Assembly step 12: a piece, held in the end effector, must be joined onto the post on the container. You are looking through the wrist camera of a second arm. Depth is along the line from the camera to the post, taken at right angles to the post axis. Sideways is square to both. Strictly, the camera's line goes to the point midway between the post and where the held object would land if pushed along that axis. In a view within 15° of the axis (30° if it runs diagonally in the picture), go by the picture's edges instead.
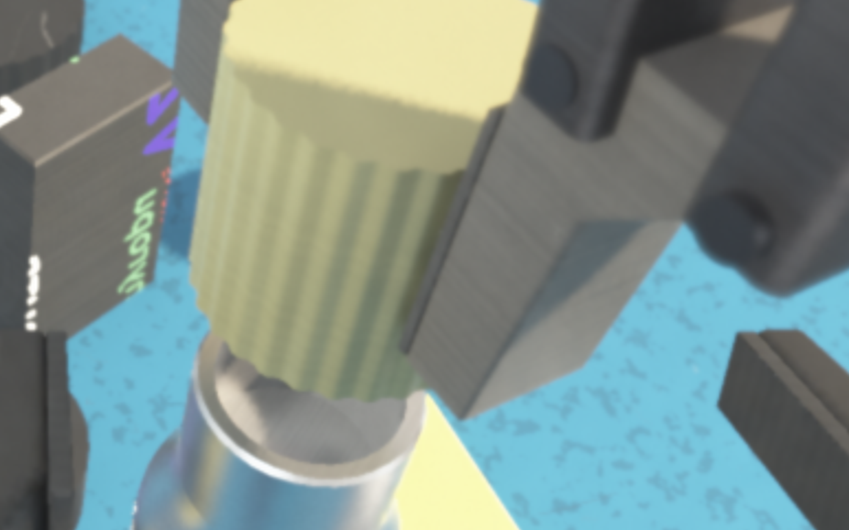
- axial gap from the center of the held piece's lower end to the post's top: 17 mm
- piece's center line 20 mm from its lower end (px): (377, 136)
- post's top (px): (310, 382)
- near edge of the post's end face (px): (283, 471)
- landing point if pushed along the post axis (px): (308, 381)
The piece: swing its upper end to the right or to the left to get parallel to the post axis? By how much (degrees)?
right, 1°
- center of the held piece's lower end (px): (338, 280)
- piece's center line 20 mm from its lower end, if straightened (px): (381, 139)
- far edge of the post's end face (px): (334, 302)
